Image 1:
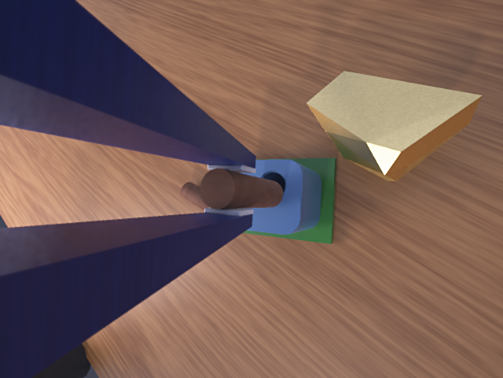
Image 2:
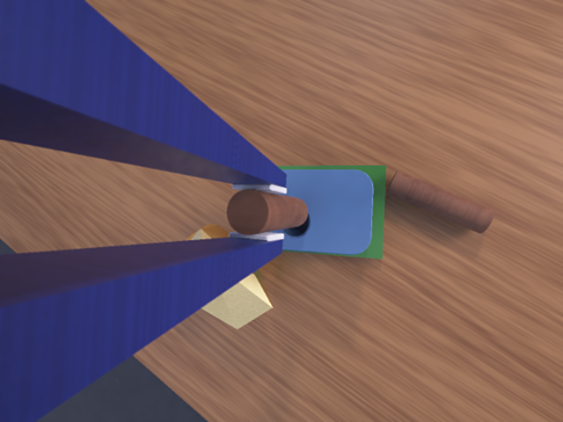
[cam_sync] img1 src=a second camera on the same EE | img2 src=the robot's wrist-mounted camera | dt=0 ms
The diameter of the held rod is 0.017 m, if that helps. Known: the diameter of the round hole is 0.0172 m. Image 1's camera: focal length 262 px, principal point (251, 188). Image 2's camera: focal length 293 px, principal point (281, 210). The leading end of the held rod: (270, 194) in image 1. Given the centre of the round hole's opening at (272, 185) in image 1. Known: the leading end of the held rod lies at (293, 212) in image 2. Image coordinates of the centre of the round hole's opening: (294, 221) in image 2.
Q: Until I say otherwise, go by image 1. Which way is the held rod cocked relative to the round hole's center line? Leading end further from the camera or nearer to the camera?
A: Further
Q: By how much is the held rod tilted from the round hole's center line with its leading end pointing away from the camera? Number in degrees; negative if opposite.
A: 3
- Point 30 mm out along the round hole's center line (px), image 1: (249, 180)
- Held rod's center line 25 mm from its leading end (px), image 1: (253, 192)
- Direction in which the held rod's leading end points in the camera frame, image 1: [0.42, 0.05, 0.90]
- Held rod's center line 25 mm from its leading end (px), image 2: (279, 212)
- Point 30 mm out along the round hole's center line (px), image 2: (279, 224)
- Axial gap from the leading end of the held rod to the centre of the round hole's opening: 1.9 mm
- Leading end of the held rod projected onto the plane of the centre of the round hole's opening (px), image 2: (294, 212)
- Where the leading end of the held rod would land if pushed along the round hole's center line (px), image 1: (271, 194)
